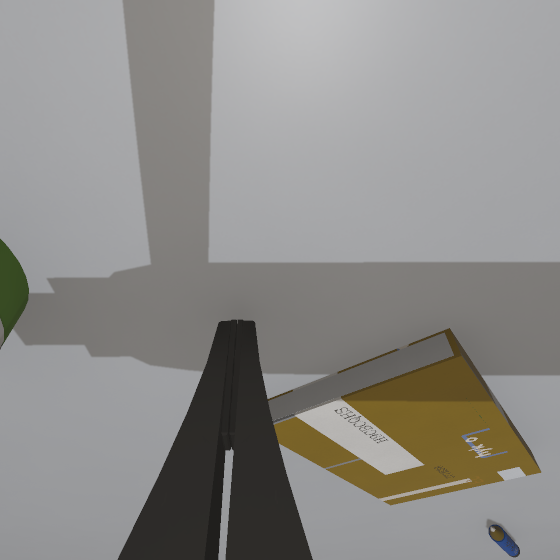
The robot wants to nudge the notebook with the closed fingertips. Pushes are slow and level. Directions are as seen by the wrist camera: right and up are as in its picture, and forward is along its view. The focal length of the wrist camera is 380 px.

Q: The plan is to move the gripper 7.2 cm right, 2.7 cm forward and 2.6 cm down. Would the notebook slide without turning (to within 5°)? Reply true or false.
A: false
